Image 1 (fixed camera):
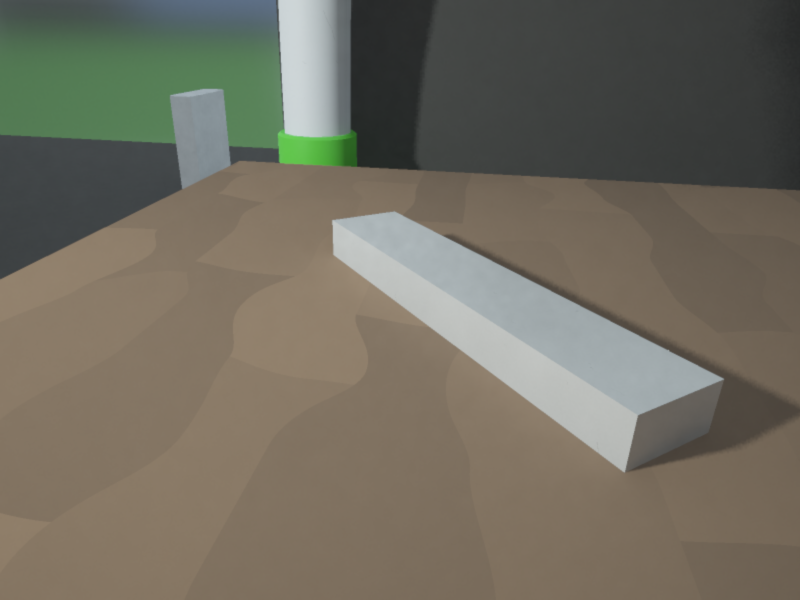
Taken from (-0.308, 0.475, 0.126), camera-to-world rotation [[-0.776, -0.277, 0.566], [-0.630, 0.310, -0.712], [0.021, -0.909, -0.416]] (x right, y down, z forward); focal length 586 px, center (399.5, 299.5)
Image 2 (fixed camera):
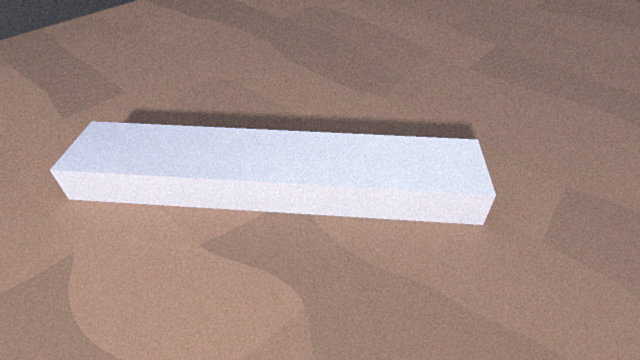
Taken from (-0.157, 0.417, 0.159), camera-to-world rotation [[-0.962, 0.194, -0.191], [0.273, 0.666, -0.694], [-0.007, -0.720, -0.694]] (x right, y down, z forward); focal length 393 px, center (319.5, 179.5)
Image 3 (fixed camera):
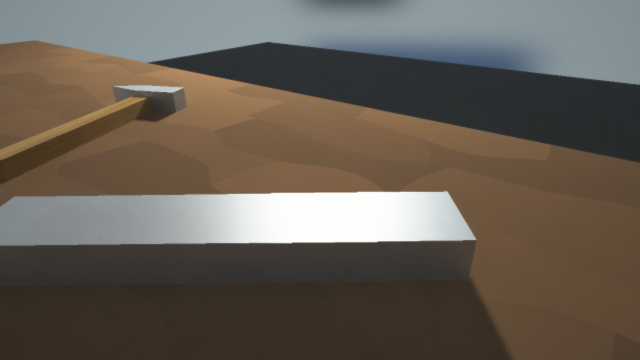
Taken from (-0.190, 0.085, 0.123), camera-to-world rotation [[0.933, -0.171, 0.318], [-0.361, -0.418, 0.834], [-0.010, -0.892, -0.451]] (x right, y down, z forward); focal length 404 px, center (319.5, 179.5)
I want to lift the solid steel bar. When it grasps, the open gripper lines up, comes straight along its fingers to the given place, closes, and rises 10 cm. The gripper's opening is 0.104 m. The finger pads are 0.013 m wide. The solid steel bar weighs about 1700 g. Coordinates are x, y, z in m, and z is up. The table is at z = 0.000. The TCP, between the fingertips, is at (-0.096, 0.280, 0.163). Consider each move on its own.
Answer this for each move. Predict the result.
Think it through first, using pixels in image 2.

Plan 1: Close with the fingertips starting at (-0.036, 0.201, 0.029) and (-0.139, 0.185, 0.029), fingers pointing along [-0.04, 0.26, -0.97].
Open fingertips: (4, 131) and (193, 89)
Their height above the table: 0.029 m
Way in: clear.
Between the pads: nothing. They close 0.006 m short of it.
Answer: The fingers miss it, and close on air.

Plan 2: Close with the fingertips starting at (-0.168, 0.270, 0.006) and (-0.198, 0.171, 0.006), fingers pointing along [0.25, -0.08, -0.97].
Open fingertips: (266, 199) and (283, 94)
Their height above the table: 0.006 m
Way in: a finger hits the solid steel bar at (282, 179).
Answer: A finger hits the solid steel bar on the way in.
